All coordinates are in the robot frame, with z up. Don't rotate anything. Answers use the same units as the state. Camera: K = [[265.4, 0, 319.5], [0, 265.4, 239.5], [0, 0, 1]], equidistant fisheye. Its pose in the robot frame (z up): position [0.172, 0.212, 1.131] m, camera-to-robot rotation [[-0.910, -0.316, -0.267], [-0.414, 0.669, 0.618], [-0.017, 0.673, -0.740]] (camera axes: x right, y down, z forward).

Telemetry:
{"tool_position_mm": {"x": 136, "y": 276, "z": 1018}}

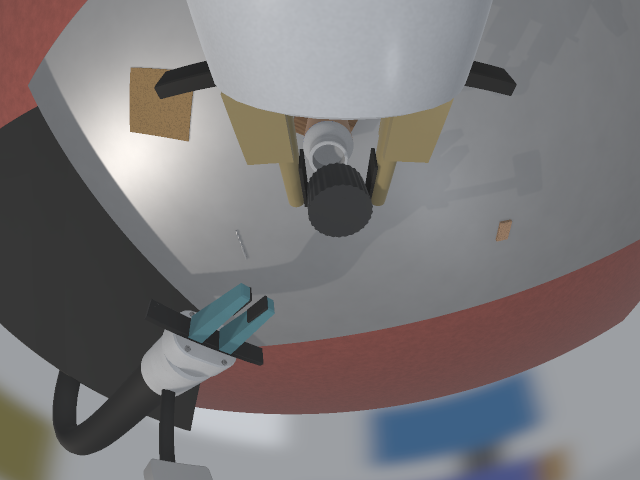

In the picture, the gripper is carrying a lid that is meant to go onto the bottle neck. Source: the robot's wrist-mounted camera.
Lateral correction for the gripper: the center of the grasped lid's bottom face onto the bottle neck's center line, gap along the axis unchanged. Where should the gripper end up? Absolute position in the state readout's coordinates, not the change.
{"x": 141, "y": 273, "z": 1018}
